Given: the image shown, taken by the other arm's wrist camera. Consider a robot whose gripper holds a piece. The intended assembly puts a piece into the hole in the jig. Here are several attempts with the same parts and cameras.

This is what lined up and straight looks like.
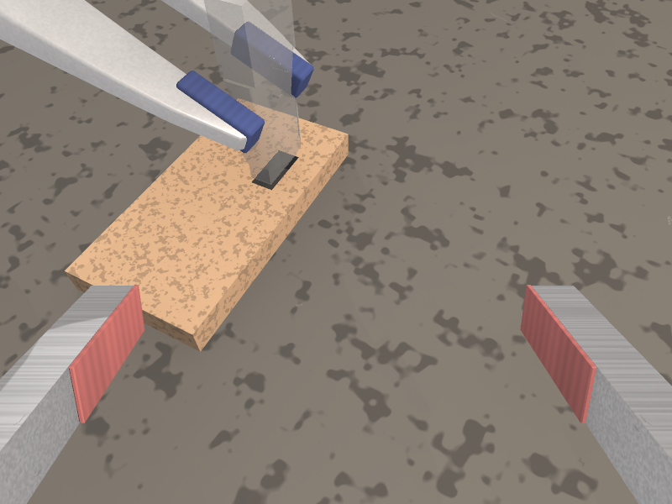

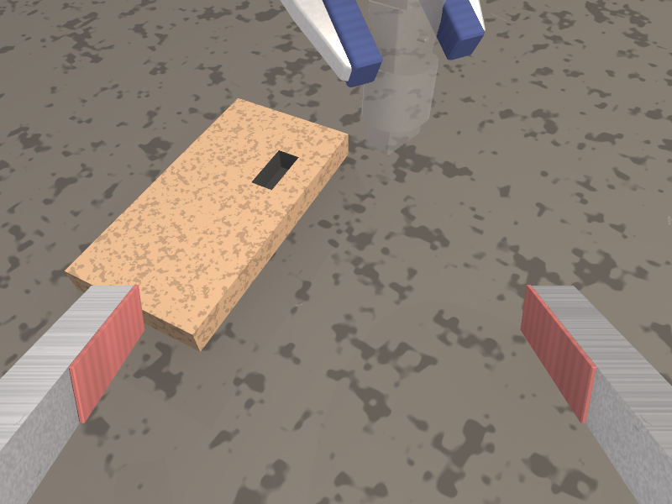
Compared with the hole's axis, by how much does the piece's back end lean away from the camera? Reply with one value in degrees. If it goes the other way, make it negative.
11
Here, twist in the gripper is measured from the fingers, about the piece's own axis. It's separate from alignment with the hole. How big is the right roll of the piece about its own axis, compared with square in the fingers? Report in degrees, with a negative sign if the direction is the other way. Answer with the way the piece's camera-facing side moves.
29
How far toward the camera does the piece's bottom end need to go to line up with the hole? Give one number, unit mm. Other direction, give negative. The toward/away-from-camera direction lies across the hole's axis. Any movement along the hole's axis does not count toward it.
-13.7
